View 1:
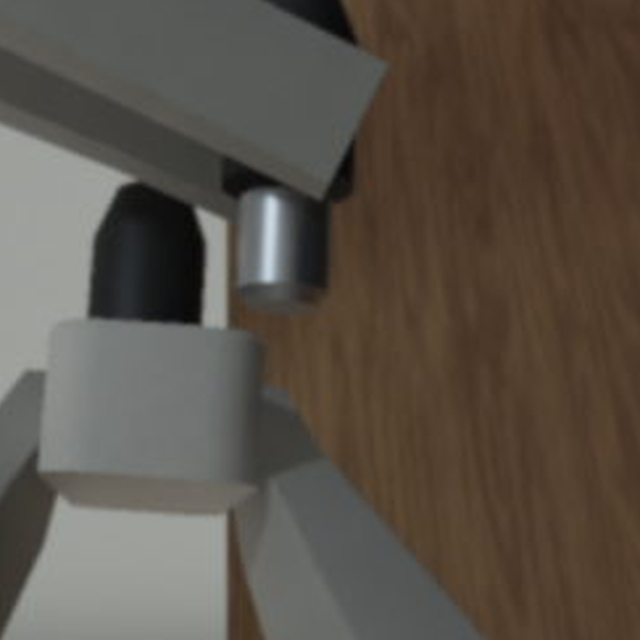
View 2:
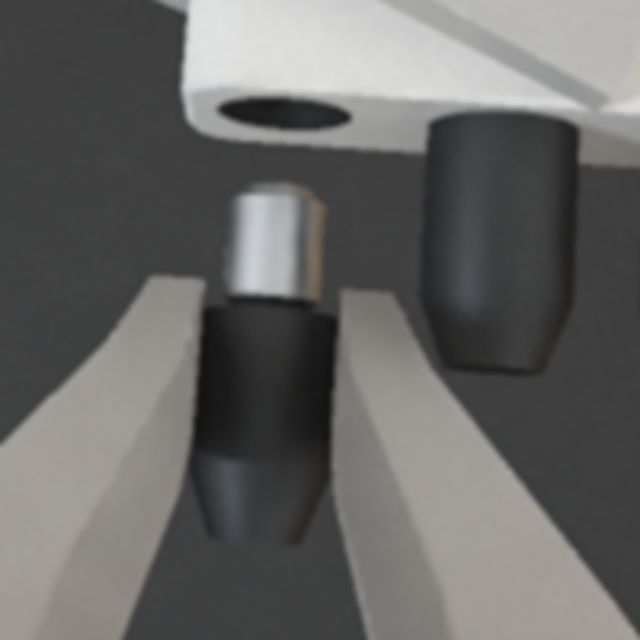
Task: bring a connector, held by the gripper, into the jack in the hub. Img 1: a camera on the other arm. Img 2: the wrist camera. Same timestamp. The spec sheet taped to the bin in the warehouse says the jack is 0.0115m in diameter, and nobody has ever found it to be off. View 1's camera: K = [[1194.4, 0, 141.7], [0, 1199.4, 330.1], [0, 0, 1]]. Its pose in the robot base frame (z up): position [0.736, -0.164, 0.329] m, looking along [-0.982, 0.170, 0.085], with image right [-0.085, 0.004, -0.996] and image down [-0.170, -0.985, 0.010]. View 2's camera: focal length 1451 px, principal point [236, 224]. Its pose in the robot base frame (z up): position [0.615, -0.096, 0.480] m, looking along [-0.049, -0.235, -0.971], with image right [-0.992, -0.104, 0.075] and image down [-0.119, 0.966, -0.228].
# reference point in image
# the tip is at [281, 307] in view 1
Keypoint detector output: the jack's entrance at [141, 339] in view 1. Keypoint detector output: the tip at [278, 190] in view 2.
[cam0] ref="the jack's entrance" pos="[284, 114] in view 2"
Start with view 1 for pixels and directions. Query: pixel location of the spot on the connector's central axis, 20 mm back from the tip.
[289, 139]
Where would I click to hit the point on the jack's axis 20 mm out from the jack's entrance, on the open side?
[153, 169]
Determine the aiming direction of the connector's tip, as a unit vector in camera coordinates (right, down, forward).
[-0.07, 0.98, -0.20]
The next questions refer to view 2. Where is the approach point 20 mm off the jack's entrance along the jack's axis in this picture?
[270, 309]
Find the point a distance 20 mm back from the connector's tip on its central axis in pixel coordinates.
[266, 369]
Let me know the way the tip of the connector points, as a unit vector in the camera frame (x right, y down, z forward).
[0.07, -0.98, 0.17]
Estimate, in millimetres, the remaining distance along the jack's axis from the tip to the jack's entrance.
4.8 mm
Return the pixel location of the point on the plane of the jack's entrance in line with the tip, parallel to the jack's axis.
[281, 148]
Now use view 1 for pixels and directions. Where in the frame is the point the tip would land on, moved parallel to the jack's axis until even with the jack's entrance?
[279, 349]
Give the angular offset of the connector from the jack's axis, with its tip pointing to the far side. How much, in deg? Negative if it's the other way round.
0
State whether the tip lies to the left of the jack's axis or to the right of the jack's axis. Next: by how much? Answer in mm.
right, 15.5 mm
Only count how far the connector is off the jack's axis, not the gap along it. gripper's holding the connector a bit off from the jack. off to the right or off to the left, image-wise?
to the right
